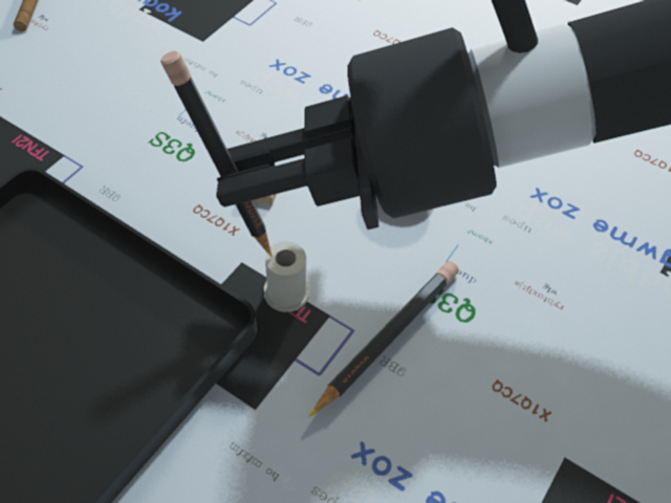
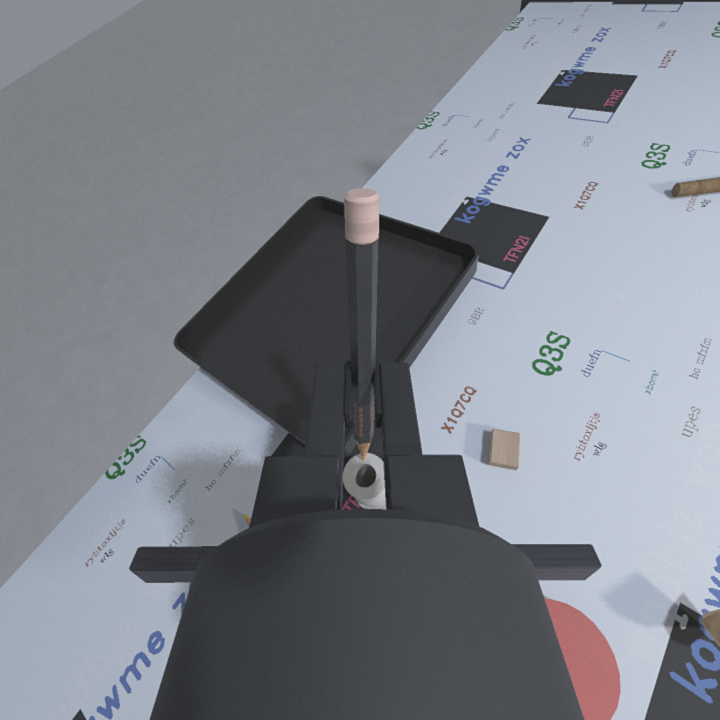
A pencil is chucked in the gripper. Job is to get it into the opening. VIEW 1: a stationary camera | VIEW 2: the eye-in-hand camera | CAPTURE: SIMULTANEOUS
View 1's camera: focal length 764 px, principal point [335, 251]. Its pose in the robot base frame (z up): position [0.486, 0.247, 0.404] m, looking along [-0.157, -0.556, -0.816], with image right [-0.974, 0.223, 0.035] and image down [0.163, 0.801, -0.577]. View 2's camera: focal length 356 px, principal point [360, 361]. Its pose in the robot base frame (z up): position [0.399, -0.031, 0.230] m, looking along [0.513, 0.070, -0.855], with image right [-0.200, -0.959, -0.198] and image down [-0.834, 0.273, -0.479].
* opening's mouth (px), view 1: [285, 258]
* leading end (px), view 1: [271, 256]
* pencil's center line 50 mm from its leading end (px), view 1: [239, 193]
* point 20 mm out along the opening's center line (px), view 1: [285, 237]
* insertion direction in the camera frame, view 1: [-0.03, 0.58, 0.82]
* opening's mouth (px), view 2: [364, 475]
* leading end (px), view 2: [363, 459]
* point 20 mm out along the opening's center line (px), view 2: [357, 467]
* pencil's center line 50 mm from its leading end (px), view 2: [363, 397]
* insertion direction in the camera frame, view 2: [0.20, 0.48, 0.86]
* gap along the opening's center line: 1.5 mm
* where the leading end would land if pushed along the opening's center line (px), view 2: [364, 460]
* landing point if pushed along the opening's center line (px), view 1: [271, 258]
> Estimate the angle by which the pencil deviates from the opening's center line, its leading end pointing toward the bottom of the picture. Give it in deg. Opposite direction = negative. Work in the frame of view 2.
18.5
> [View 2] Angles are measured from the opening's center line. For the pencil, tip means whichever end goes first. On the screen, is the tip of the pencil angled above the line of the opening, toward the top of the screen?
No
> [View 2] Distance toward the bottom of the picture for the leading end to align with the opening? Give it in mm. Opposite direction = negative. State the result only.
8.2
